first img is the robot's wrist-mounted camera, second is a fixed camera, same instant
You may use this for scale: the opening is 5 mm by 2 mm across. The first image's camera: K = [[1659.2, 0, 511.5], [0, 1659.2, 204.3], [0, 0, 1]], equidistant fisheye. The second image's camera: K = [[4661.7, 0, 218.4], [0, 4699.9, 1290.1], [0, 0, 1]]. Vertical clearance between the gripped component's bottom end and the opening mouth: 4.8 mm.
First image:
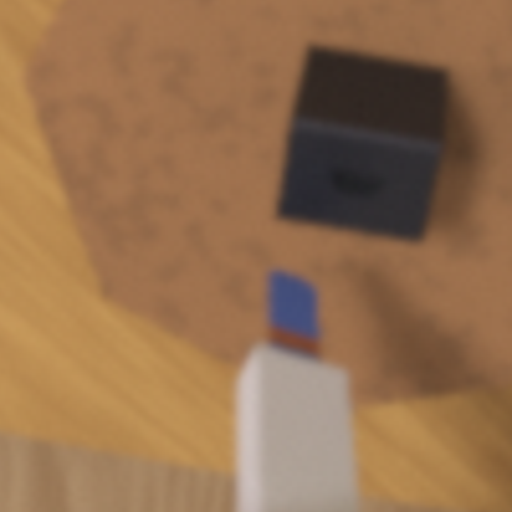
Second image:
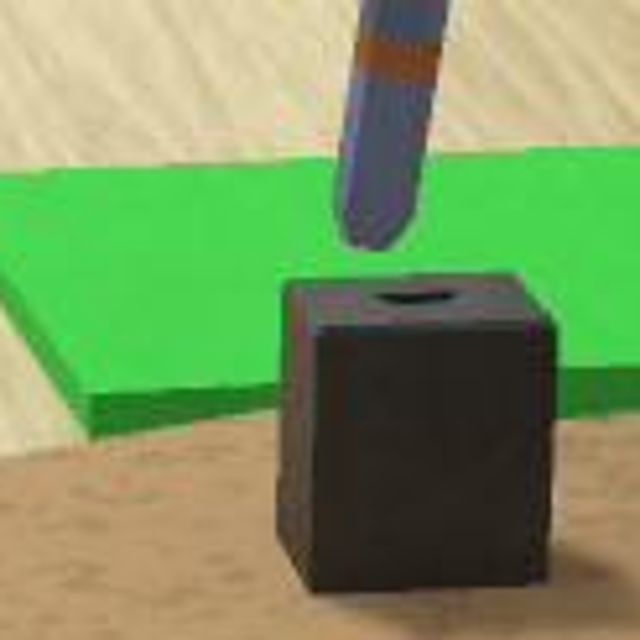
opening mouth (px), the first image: (357, 185)
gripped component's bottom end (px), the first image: (287, 277)
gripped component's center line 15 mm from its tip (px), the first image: (292, 388)
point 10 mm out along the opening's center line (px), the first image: (347, 249)
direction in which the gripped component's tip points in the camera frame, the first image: [-0.13, -0.54, 0.83]
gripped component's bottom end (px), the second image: (365, 247)
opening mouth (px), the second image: (418, 298)
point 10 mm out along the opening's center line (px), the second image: (425, 109)
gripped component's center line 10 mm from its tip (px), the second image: (397, 51)
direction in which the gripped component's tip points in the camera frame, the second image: [-0.15, 0.89, 0.43]
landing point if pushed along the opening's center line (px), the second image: (363, 339)
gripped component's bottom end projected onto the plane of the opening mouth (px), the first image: (293, 247)
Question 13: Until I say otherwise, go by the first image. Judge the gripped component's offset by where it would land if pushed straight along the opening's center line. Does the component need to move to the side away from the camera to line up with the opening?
No
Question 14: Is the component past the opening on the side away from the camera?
Yes
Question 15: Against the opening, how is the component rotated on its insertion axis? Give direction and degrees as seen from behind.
Clockwise 15°
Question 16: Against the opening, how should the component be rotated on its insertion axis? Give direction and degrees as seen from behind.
Anticlockwise 15°
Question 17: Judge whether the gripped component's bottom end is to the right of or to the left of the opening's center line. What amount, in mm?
4 mm left
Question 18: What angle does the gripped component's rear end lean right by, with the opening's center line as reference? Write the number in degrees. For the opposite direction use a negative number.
8
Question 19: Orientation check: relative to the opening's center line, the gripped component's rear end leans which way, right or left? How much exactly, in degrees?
8 deg right
